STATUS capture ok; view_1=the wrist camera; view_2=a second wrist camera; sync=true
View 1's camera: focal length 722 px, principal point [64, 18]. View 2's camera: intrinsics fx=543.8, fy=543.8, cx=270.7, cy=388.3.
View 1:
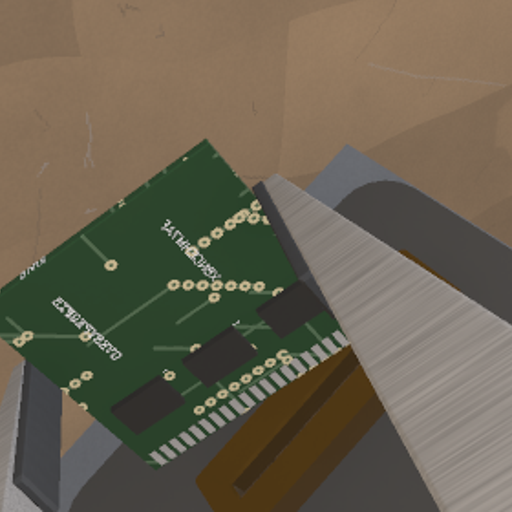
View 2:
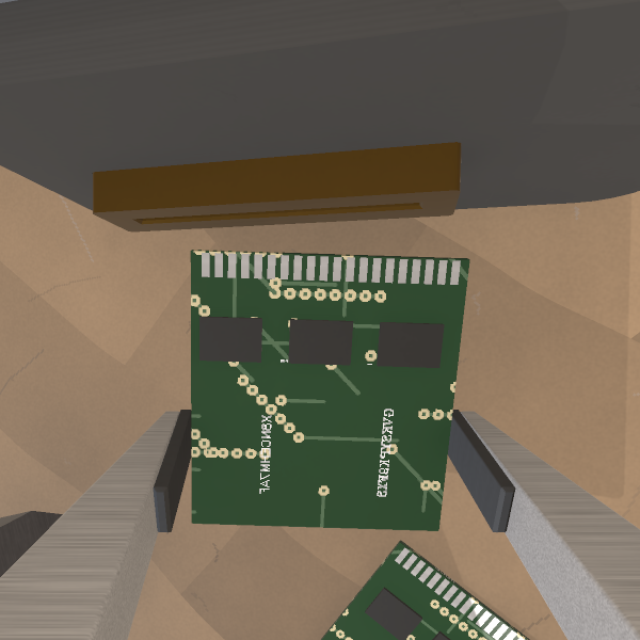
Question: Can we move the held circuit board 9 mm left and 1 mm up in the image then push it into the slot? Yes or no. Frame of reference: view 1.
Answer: No. That move goes the wrong way. Swing the held circuit board's tail end 11° down in the image, pivoting on its leading end. Roll it 14° counterclockwise, as seen from its tail end. Shift the held circuit board 9 mm right and 1 mm up in the image. Then push it straight in.
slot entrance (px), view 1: [324, 389]
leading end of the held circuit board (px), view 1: [258, 399]
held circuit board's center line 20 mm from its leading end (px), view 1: [189, 329]
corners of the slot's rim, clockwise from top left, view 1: [406, 286], [417, 295], [239, 496], [230, 483]
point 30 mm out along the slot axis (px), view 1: [233, 313]
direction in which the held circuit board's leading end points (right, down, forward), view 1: [0.62, 0.71, 0.33]
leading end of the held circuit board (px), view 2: [329, 254]
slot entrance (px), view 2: [270, 214]
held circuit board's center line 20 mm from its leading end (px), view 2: [322, 381]
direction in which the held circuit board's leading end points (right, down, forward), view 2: [0.03, -0.97, -0.24]
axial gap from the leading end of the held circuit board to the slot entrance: 5 mm
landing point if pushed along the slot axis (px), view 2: [330, 217]
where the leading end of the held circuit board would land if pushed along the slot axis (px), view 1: [274, 410]
